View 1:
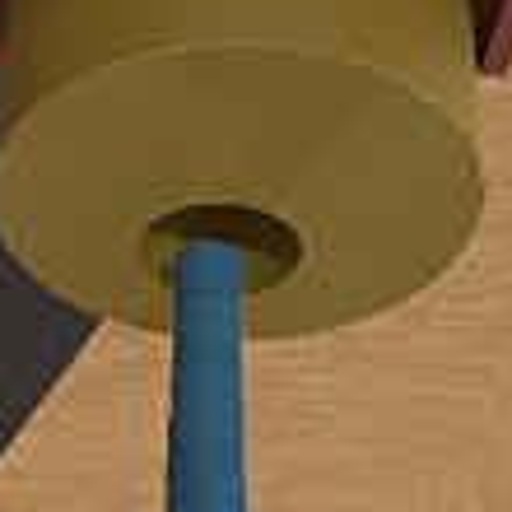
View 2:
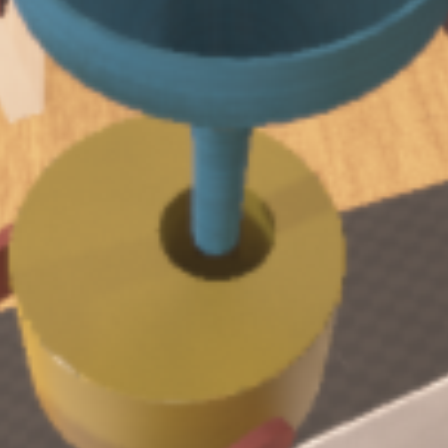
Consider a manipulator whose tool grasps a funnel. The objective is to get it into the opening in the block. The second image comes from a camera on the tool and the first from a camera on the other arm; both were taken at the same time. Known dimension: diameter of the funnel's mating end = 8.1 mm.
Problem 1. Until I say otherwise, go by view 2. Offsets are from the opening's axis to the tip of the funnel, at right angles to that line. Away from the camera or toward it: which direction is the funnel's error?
Toward the camera.

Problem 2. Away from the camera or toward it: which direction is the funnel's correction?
Away from the camera.

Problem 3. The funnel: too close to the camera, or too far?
Too close
